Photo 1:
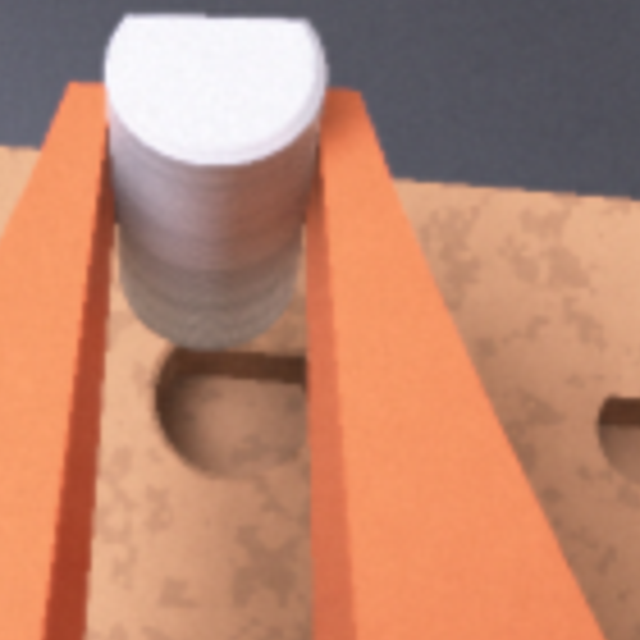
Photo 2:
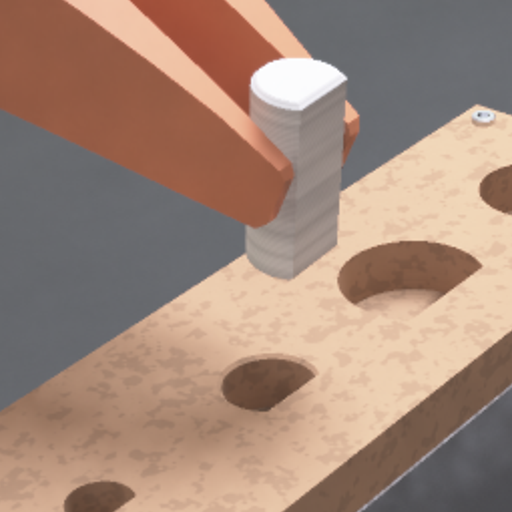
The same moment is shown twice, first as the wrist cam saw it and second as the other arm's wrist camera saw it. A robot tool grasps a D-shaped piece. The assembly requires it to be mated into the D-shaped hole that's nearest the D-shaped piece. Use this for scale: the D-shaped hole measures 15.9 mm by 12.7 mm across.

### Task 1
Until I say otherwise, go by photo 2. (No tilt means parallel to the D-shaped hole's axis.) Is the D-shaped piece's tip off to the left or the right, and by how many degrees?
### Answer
The left, 5°

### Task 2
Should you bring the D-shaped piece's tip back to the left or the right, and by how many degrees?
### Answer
The right, 5°

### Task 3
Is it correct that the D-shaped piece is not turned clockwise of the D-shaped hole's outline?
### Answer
Yes

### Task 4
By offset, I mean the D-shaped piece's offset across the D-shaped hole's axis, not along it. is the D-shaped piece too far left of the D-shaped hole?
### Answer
no

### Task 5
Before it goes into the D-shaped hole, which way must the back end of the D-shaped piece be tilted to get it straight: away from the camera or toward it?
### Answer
The back end must be tilted 4° away from the camera.
